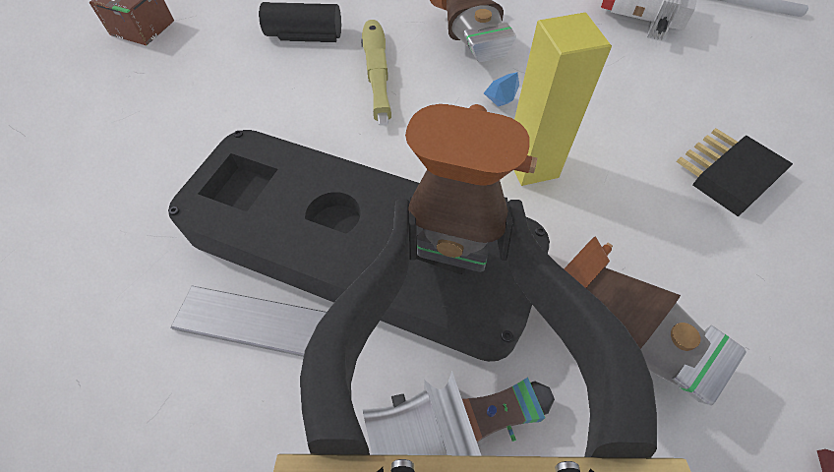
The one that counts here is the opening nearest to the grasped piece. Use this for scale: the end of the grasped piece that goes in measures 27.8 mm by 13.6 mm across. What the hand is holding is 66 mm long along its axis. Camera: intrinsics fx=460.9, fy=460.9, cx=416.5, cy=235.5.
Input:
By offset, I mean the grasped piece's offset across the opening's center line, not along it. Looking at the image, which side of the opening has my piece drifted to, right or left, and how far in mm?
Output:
Right, 6.8 mm
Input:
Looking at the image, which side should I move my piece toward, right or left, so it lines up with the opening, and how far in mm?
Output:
Left, 6.8 mm
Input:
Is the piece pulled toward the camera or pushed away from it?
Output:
pulled
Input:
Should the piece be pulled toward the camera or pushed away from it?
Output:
pushed
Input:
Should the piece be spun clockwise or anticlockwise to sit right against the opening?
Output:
clockwise
